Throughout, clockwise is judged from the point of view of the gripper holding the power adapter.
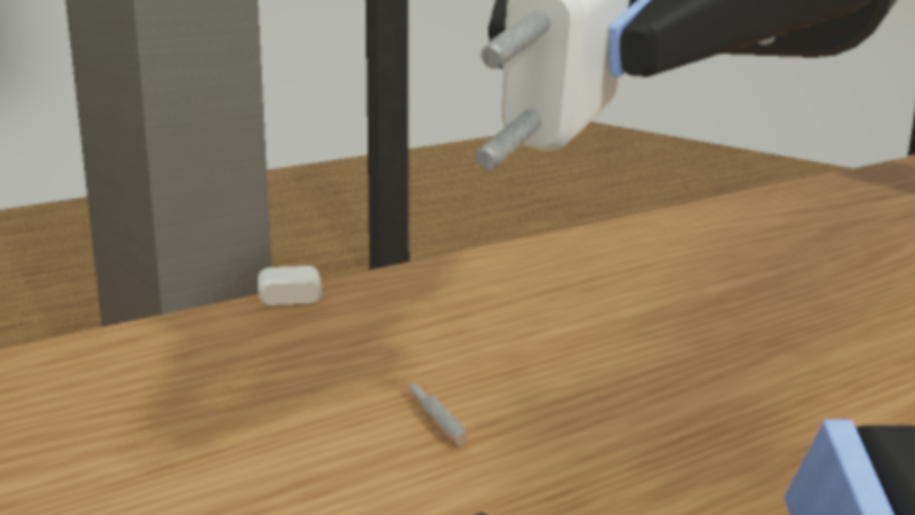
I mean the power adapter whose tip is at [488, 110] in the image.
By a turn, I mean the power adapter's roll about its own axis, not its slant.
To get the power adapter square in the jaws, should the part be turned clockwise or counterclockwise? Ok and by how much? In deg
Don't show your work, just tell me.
Clockwise, 9.7°

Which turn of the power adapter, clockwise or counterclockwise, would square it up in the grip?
Clockwise
